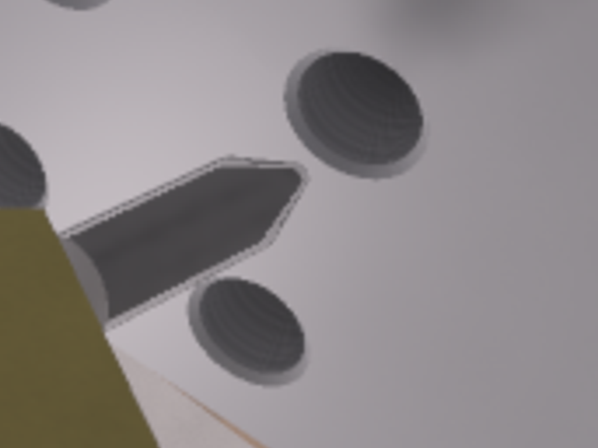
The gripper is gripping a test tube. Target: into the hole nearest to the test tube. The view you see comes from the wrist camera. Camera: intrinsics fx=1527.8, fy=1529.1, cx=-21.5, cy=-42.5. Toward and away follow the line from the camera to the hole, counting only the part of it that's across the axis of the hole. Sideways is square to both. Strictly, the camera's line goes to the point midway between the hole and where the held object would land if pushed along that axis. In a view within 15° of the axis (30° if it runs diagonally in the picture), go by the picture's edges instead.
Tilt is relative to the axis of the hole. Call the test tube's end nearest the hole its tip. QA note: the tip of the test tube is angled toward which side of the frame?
Right
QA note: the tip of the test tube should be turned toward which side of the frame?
Left
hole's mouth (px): [354, 114]
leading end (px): [299, 174]
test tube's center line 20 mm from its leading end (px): [133, 256]
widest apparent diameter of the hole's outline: 135 px
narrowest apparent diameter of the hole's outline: 102 px
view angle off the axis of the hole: 39°
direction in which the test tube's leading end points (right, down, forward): [0.78, -0.24, 0.58]
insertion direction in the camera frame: [0.55, -0.43, 0.72]
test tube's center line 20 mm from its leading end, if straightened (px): [196, 313]
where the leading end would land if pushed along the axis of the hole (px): [344, 115]
